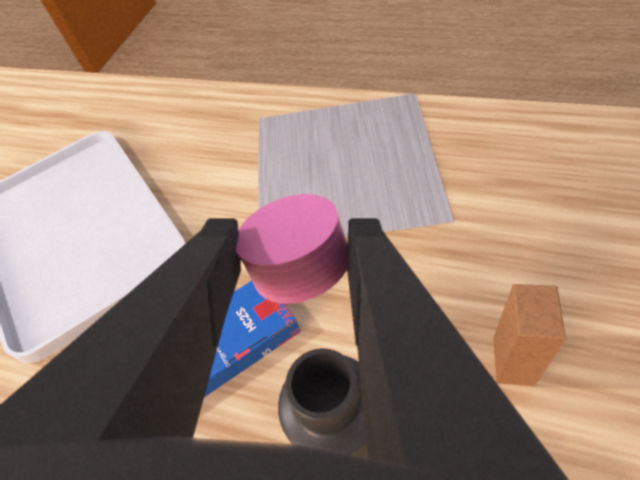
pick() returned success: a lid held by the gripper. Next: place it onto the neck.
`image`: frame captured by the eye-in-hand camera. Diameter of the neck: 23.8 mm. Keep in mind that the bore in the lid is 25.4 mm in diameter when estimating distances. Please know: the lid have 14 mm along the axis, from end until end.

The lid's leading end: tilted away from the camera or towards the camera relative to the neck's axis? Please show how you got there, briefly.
Leading end at (301, 265)
10 mm back along its center line: (290, 239)
If it were straight, that would be at (295, 245)
The difference has a component of 8.4 px away from the camera
At about 3.02 px/mm, that's 8.4 / 3.02 = 2.8 mm
Its top leans asin(2.8 / 10) = 16° that way, so its leading end points towards the camera
=> Towards
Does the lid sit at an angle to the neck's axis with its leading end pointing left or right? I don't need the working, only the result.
Right
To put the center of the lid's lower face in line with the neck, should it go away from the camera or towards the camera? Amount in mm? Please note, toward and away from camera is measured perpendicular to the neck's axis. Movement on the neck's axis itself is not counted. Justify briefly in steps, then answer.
Leading end at (301, 265), neck at (320, 382)
Gap along the axis ≈ 40.5 mm
Pushed straight on, it lands at (321, 327)
Its miss has a component of 50.2 px away from the camera
Scale that way ≈ 2.8 px/mm
Offset = 50.2 / 2.8 = 17.9 mm
=> Towards, 17.9 mm
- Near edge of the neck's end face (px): (332, 415)
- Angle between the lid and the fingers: 74 deg
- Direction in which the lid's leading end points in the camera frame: [0.28, 0.74, 0.61]
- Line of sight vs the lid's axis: 50 deg
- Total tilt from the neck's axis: 16 deg
